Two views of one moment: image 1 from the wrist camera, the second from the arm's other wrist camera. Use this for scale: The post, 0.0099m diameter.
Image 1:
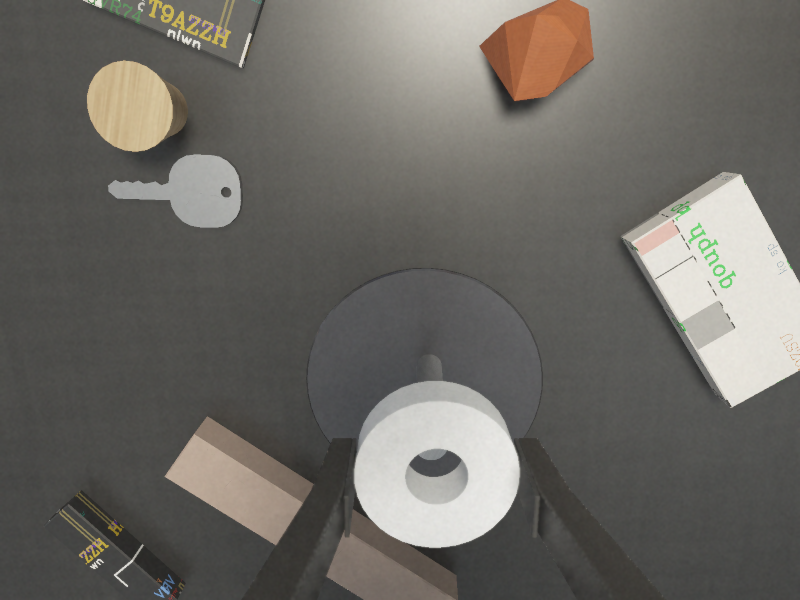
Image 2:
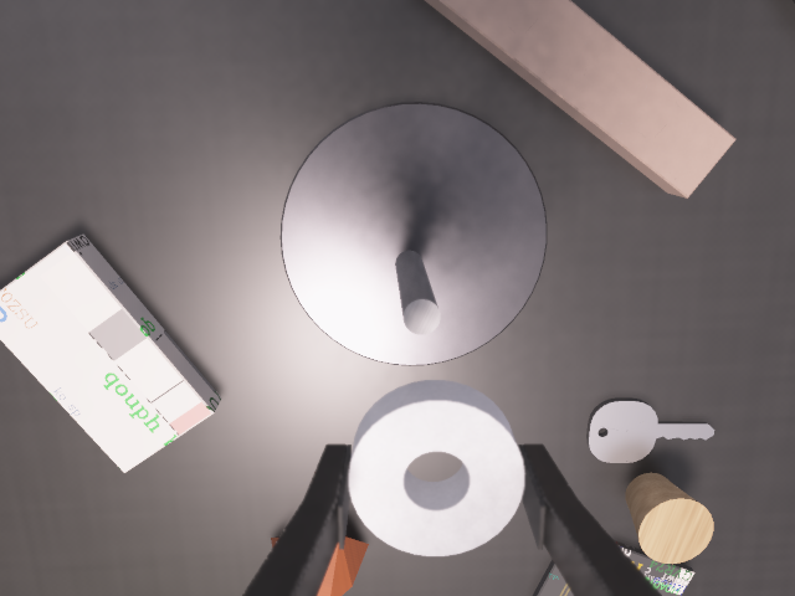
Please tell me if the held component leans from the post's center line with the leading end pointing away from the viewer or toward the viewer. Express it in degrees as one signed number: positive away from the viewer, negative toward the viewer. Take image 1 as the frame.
0
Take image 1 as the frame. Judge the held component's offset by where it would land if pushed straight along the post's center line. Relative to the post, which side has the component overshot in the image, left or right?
Right
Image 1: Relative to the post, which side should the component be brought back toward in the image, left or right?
Left
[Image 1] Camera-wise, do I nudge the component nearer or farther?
farther
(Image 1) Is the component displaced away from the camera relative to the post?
No
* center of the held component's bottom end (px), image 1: [434, 451]
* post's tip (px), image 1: [431, 445]
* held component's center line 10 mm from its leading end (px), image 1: [436, 474]
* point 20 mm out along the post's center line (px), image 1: [432, 482]
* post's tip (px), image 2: [421, 317]
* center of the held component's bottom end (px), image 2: [433, 454]
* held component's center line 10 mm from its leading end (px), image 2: [436, 479]
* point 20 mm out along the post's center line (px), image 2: [427, 342]
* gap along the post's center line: 37.7 mm
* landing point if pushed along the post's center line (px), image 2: [421, 384]
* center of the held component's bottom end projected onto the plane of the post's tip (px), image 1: [431, 385]
